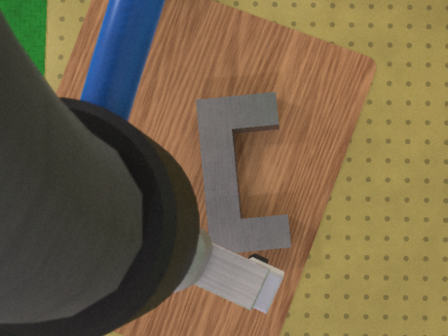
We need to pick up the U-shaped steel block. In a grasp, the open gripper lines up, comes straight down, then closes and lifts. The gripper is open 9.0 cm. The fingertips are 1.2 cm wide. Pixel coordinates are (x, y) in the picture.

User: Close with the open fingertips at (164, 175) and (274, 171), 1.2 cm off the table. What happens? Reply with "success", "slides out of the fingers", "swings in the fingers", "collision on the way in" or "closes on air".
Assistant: success
